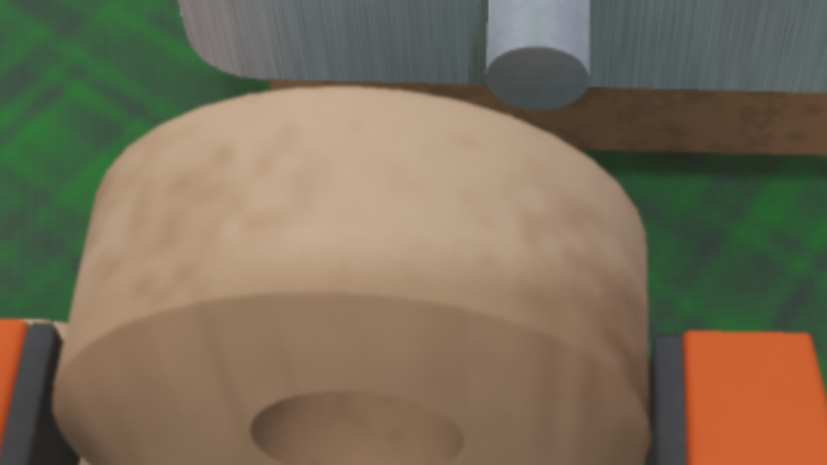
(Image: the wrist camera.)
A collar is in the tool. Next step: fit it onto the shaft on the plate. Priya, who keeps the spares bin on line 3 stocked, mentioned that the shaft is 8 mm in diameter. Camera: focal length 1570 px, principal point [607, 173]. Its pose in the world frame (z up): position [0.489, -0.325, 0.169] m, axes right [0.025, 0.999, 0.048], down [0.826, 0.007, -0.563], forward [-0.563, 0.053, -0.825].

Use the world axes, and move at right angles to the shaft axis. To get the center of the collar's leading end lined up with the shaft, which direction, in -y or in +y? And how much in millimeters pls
+y, 11 mm
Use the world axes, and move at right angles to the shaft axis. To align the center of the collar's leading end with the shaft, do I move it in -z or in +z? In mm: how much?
0 mm
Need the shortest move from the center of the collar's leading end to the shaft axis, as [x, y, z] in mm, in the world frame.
[0.2, 11.2, -0.2]
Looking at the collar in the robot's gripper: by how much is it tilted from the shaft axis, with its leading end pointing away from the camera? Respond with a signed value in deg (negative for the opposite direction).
0
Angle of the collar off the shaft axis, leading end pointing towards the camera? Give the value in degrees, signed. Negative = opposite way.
0
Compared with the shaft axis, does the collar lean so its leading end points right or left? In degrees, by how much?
0 deg
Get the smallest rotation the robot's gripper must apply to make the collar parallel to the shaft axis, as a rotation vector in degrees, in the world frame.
[0, 0, 0]
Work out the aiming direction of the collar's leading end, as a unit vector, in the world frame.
[-1.00, 0.02, 0.00]
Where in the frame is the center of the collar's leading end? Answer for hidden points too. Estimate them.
[375, 249]
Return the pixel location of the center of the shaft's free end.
[537, 79]
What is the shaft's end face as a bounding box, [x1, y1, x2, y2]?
[485, 46, 588, 109]
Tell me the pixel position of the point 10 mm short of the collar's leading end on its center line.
[363, 375]
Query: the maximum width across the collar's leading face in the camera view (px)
550 px
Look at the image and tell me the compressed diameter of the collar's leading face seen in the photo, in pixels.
286 px
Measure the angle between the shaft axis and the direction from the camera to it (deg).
52 deg
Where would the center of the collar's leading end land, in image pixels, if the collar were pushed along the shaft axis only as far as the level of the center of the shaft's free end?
[391, 74]
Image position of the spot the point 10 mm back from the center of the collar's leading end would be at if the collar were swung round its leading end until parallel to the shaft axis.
[364, 375]
